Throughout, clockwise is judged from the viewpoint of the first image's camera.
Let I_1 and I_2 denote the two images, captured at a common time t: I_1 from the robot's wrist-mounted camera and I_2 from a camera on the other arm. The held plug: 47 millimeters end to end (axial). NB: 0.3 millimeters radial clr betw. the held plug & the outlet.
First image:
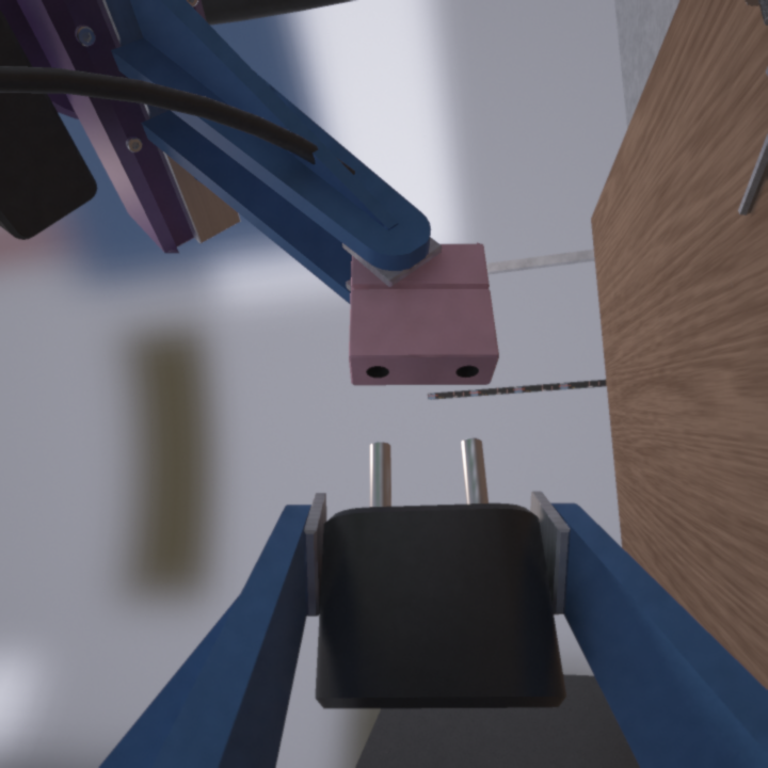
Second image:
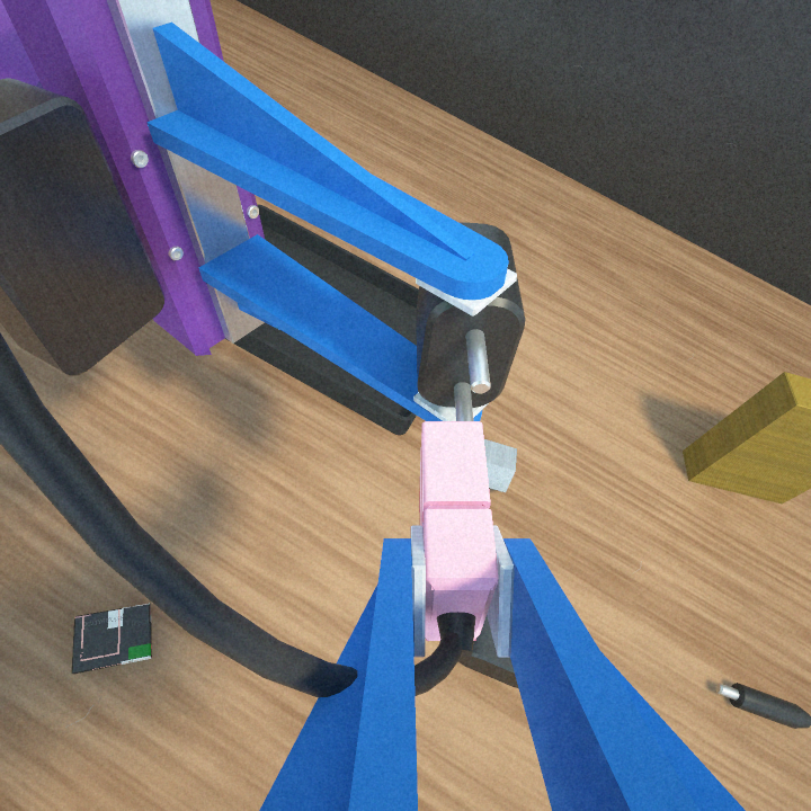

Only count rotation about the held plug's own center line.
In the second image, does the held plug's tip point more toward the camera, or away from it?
Toward
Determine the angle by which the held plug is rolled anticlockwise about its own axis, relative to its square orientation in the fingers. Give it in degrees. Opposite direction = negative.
5
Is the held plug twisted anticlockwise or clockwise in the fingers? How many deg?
5° anticlockwise
